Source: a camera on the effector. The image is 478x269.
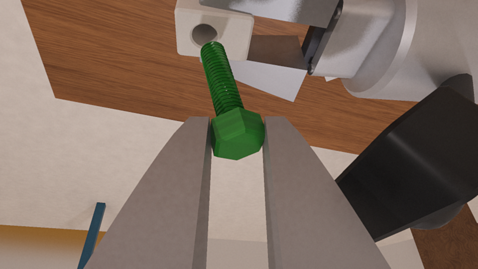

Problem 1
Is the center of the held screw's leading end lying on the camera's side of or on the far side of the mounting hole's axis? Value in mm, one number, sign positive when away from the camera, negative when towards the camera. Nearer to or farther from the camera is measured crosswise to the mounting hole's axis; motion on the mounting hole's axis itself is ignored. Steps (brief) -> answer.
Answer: Tip at [212, 51], mounting hole at [204, 37]
Gap along the axis ≈ 9.5 mm
Pushed straight in, it lands at [213, 39]
Its miss has a component of 0.7 px away from the camera
Scale that way ≈ 1.75 px/mm
Offset = 0.7 / 1.75 = 0.4 mm
Answer: +0.4
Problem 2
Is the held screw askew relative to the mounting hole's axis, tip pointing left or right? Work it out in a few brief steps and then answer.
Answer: Tip at [212, 51]
50 mm back along its center line: [237, 137]
If it were straight, that would be at [205, 138]
The difference has a component of 32.4 px right
At about 2.7 px/mm, that's 32.4 / 2.7 = 12.0 mm
Its rear end leans asin(12.0 / 50) = 14° that way, so its tip points left
Answer: left
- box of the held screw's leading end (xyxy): [200, 40, 224, 60]
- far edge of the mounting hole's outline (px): [203, 47]
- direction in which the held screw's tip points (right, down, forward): [-0.24, -0.81, 0.53]
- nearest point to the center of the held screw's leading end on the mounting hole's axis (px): [203, 49]
